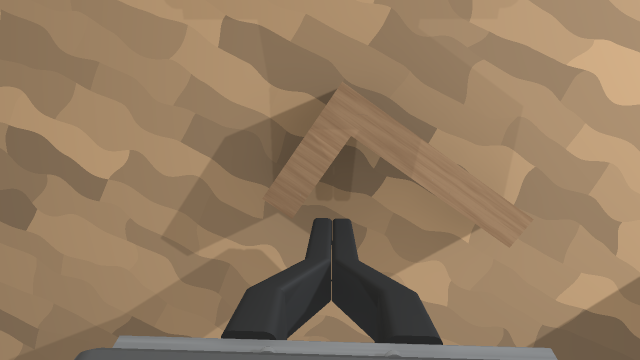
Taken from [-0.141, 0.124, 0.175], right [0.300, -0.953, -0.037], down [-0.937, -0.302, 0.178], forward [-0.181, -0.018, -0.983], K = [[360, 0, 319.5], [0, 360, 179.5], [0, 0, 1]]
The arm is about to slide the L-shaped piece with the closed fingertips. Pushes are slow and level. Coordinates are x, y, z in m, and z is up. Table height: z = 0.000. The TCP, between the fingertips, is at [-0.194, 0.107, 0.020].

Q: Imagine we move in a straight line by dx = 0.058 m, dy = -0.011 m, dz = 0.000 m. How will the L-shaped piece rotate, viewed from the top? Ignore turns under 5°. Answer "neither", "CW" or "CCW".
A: CW

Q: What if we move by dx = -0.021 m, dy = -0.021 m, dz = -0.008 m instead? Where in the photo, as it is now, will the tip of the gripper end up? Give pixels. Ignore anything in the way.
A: [360, 287]

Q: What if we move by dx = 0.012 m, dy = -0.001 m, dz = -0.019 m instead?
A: [341, 205]

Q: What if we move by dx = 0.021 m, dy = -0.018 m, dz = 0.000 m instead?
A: [385, 209]

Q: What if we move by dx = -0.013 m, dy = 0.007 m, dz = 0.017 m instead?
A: [306, 277]
